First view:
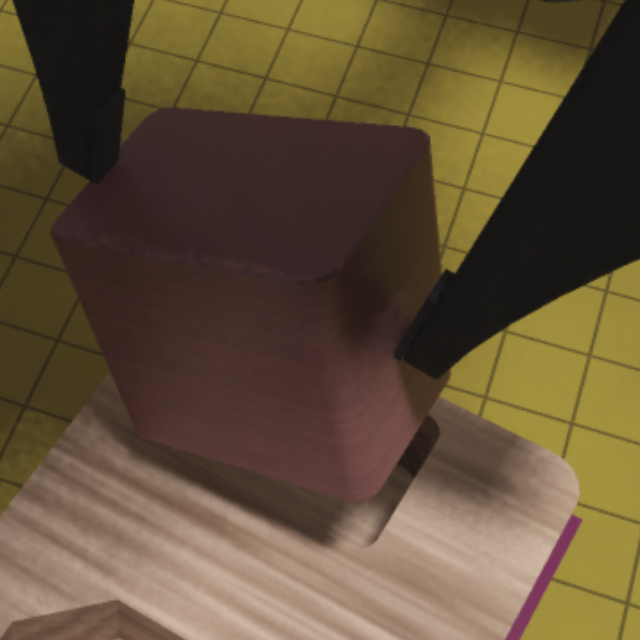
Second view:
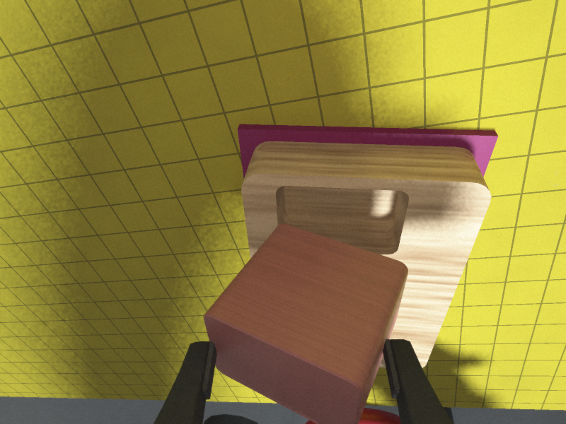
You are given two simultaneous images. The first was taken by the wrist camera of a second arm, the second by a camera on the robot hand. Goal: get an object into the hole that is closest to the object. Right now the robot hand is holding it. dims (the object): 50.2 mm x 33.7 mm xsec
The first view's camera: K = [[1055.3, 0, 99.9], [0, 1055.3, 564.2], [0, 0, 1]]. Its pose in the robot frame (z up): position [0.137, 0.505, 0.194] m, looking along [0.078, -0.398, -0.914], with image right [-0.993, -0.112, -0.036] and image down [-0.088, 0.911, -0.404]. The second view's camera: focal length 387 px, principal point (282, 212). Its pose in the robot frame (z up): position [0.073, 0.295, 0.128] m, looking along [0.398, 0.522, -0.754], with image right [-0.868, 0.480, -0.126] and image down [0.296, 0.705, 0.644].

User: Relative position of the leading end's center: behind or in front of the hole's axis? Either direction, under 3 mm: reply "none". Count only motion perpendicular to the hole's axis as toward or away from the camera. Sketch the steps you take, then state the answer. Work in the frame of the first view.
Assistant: The first view: leading end at (286, 402), hole at (294, 429)
The second view: leading end at (336, 272), hole at (339, 222)
Let g be the gap along the axis, d the offset away from the first view's camera, and s the offset to the right in the first view
s ≈ -2.6 mm
In the first view it looks 4.5 mm out along the axis: 0.53 g + 0.85 d + 0.01 s = 4.5
In the second view it looks 19.4 mm out along the axis: 0.66 g - 0.72 d - 0.2 s = 19.4
Solving: g = 20.5 mm, d = -7.4 mm
Final answer: In front

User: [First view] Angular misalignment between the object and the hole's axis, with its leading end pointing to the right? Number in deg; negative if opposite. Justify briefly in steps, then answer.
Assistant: Leading end at (286, 402)
30 mm back along its center line: (252, 273)
If it were straight, that would be at (311, 297)
The difference has a component of 63.1 px to the left
At about 6.35 px/mm, that's 63.1 / 6.35 = 9.9 mm
Its tail end leans asin(9.9 / 30) = 19° that way, so its leading end points to the right
Final answer: 19

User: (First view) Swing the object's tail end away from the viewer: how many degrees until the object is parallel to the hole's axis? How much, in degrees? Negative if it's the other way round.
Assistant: -8
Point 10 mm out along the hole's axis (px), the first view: (301, 402)
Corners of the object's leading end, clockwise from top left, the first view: (220, 317), (455, 367), (368, 505), (131, 434)
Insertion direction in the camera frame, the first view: [0.04, 0.40, 0.91]
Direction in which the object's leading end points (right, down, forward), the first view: [0.32, 0.57, 0.76]
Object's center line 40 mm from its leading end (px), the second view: (287, 358)
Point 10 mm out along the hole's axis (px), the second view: (338, 239)
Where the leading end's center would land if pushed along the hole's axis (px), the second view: (337, 235)
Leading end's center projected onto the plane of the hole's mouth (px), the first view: (274, 457)
